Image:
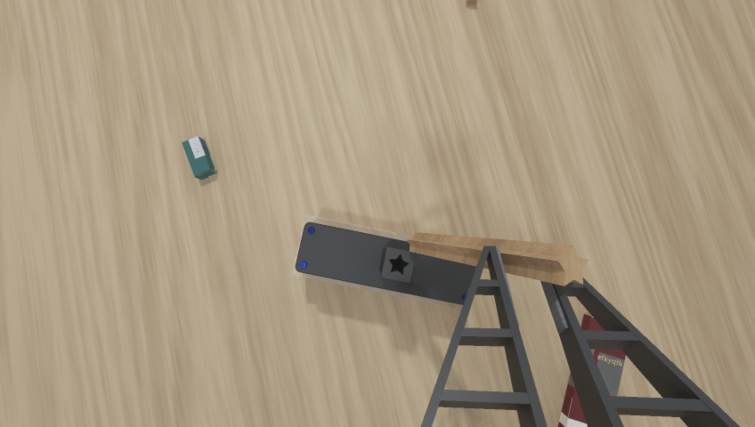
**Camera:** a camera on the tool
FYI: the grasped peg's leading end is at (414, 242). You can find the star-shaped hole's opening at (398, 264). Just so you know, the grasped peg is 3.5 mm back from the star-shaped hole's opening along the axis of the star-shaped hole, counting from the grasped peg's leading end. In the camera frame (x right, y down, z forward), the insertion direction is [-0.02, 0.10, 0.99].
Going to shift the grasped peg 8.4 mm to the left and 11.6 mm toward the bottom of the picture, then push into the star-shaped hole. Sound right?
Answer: No. Swing the grasped peg's rear end 18 degrees to the left and 4 degrees toward the top of the picture, pivoting on its tip. Twist it 11 degrees clockwise, as seen from its rear end. Then make that move, and guide it straight in.
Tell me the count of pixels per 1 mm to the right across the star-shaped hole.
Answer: 1.9
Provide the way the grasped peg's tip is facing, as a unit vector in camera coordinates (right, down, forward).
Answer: [-0.33, 0.02, 0.94]
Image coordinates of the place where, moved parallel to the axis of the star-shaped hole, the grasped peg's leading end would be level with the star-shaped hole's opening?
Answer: (414, 242)
